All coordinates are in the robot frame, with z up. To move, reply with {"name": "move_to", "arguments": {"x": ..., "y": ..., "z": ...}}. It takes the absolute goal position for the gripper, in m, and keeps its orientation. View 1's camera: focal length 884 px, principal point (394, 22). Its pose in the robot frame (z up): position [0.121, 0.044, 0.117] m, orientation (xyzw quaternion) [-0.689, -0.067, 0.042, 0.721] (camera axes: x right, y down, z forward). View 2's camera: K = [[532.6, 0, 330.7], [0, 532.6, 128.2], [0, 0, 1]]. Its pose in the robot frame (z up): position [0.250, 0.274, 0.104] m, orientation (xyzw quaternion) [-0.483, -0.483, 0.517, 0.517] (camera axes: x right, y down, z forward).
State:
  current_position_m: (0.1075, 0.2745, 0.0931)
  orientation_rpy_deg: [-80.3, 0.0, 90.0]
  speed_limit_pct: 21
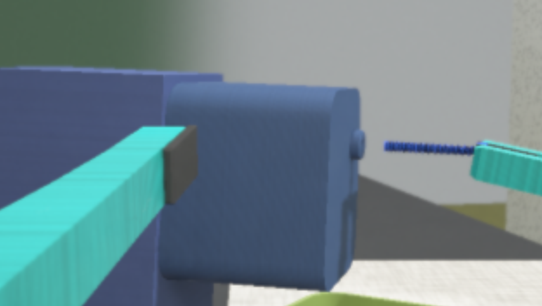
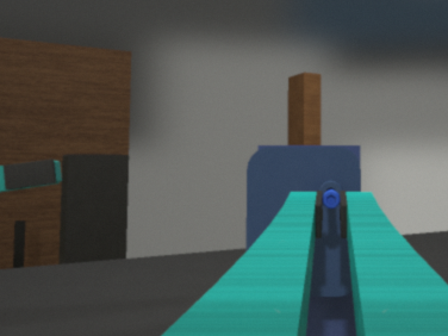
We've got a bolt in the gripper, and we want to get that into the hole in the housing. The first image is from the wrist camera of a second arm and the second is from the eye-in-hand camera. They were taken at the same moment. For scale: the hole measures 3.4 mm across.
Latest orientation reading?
[-80.3, 0.0, 90.0]
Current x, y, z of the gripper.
(0.1075, 0.2745, 0.0931)
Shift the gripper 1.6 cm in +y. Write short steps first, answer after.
Now at (0.1075, 0.2745, 0.0931)
Move by (0.0000, 0.0160, 0.0000)
x: 0.1075 + 0.0000 = 0.1075
y: 0.2745 + 0.0160 = 0.2905
z: 0.0931 + 0.0000 = 0.0931
Answer: {"name": "move_to", "arguments": {"x": 0.1075, "y": 0.2905, "z": 0.0931}}
